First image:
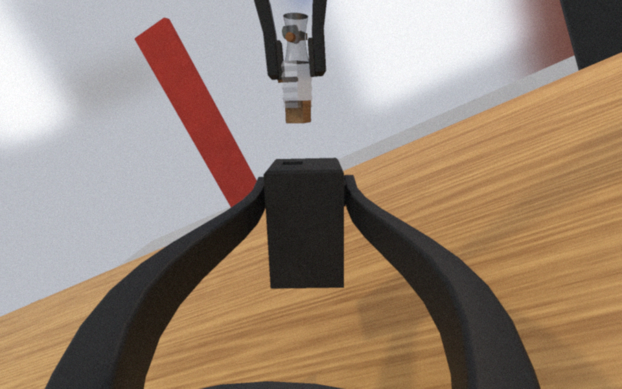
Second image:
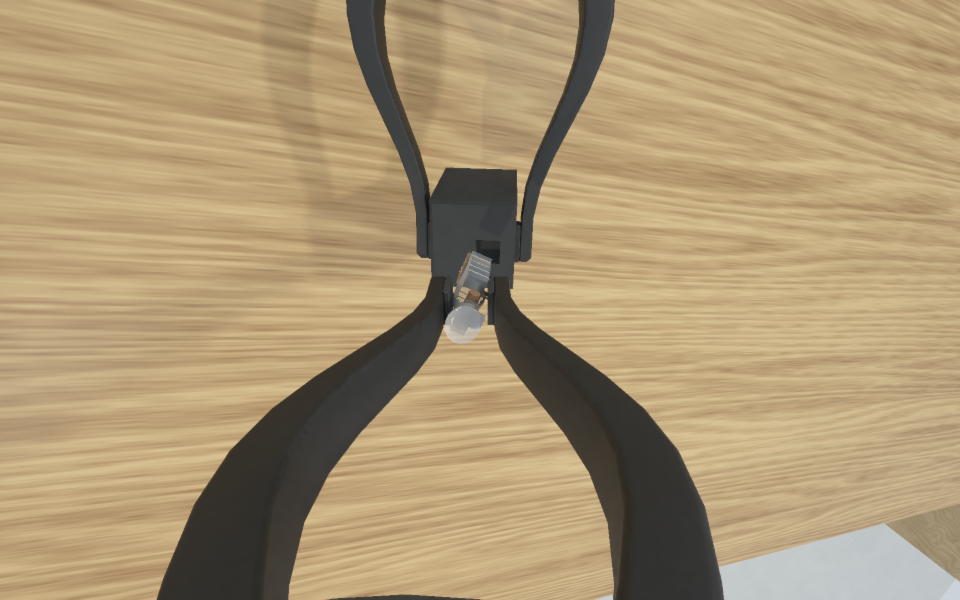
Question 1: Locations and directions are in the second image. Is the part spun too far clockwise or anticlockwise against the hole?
clockwise
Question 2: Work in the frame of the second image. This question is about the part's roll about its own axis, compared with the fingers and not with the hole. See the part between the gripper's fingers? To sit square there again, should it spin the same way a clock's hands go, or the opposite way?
It should spin the opposite way to a clock's hands, by 24°.
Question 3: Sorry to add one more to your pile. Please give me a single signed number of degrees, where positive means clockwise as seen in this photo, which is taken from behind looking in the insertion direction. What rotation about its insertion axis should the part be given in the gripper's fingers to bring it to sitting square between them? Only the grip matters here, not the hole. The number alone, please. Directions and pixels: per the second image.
-24
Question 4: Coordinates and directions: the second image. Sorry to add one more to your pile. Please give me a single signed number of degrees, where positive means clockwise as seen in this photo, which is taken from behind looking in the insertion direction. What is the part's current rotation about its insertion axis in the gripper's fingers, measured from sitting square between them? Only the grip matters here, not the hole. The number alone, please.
24
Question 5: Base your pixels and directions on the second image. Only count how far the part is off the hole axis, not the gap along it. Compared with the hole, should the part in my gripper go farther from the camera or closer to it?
It should go farther from the camera.
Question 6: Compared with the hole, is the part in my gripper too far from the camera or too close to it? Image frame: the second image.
It's too close to the camera.
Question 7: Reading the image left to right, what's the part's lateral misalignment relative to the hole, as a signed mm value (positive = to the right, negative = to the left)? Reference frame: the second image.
-3.8 mm
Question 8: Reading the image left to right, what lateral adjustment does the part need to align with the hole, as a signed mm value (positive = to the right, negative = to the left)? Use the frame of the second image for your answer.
+3.8 mm
